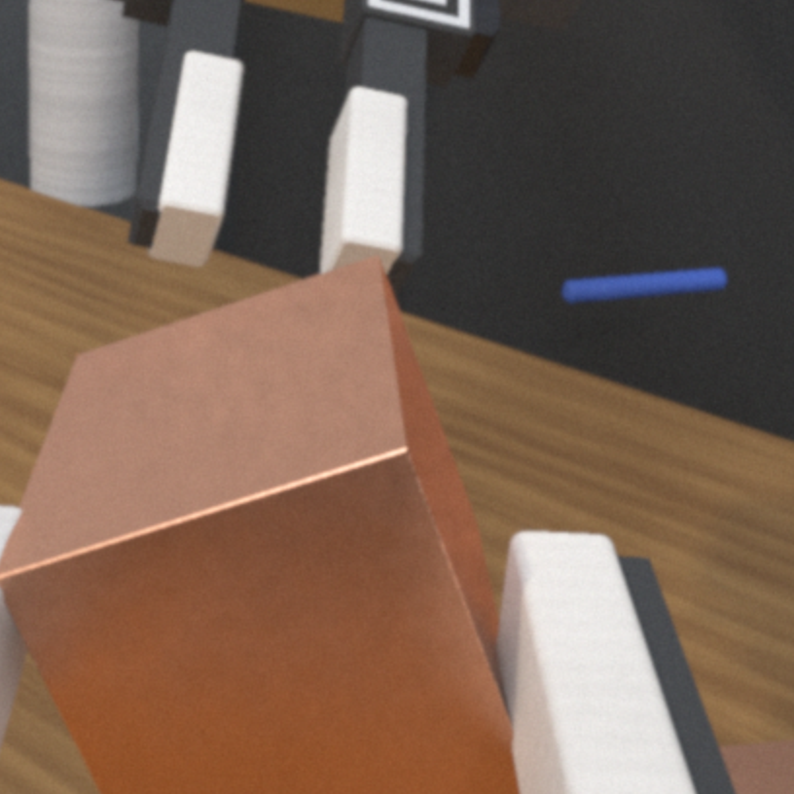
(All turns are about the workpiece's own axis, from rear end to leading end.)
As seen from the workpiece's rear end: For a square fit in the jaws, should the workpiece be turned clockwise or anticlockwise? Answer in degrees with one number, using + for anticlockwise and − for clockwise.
-22.7

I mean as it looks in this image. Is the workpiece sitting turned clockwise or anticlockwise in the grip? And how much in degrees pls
22.7° anticlockwise

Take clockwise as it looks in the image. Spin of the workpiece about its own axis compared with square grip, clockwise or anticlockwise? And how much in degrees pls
22.7° anticlockwise

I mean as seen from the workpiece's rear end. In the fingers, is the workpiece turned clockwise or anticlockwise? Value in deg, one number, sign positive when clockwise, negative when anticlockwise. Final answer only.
-22.7
